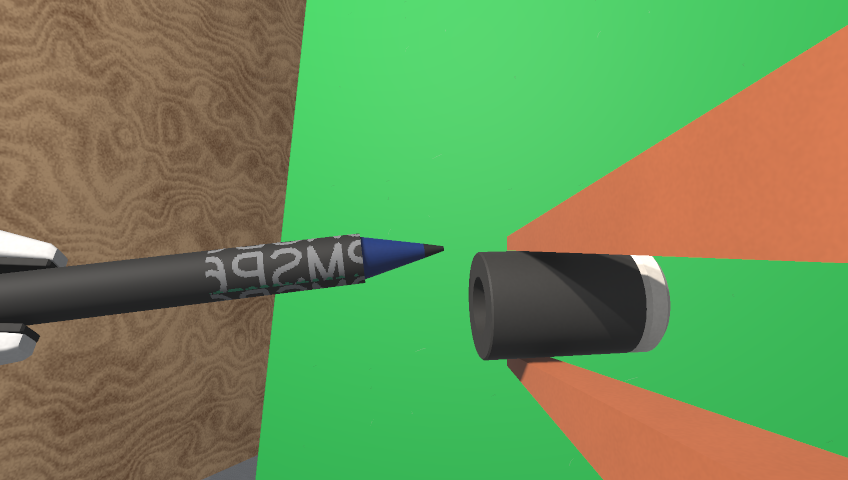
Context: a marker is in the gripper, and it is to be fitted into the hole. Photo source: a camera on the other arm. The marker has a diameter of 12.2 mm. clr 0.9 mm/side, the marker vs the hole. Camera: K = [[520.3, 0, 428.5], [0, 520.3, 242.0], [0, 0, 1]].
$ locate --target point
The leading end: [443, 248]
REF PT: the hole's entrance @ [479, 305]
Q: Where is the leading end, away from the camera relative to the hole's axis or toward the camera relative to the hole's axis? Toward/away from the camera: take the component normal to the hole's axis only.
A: away
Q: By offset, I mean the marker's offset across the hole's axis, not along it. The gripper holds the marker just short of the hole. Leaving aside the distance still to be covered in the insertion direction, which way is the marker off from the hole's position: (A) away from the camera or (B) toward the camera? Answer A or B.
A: A
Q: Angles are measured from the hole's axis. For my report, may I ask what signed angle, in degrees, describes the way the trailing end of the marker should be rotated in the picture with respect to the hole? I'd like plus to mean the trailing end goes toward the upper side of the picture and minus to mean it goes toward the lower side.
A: +5°
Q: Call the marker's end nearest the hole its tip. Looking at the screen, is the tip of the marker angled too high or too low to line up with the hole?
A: Too high
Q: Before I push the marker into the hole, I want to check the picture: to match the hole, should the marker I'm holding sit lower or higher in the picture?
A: lower
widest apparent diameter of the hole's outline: 58 px
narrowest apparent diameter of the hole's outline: 12 px
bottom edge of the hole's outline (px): [480, 334]
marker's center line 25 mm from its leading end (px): [342, 260]
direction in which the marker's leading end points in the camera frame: [0.98, -0.12, 0.13]
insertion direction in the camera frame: [0.99, -0.02, 0.12]
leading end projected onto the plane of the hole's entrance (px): [473, 247]
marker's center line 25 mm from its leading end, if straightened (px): [341, 251]
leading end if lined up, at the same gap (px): [447, 306]
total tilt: 5 degrees
